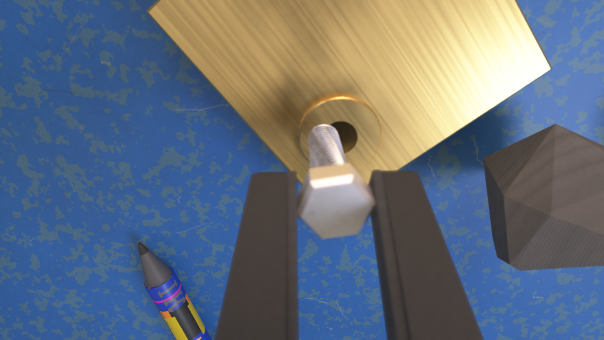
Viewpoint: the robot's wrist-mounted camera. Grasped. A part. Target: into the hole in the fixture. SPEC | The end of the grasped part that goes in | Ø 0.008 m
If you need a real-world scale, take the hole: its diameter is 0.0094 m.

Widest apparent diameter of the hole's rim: 35 px
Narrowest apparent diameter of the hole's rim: 32 px
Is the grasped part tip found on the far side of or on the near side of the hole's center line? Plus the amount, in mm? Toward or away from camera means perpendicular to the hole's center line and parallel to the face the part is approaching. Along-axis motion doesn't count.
Near side, 3.3 mm
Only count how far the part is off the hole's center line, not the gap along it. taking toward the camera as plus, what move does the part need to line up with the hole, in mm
-3.3 mm
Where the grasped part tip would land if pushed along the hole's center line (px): (322, 129)
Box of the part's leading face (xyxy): [308, 124, 338, 152]
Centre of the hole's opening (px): (340, 137)
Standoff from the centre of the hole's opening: 6.4 mm
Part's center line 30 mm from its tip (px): (334, 202)
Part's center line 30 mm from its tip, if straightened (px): (331, 198)
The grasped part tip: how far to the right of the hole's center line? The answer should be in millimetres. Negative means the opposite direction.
-4.3
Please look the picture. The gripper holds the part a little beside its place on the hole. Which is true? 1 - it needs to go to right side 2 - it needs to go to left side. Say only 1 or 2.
1
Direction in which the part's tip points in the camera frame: [-0.01, -0.45, 0.89]
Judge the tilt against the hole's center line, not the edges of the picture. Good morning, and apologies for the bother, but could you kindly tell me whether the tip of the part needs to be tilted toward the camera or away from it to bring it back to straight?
Away
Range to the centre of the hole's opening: 10.5 cm
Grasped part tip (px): (323, 138)
